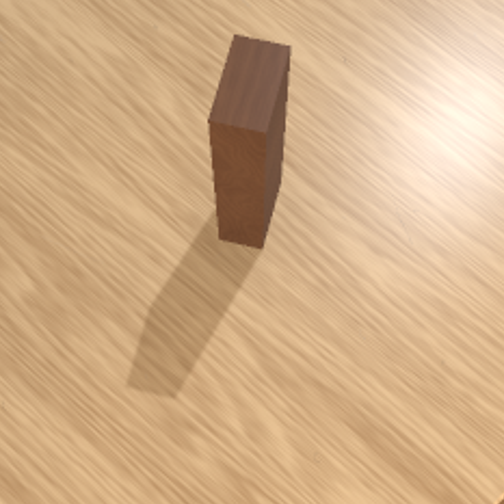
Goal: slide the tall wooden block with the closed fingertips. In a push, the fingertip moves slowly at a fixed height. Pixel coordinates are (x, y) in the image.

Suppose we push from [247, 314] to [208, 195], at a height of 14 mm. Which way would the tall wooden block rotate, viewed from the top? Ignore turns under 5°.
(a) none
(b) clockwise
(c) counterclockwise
b
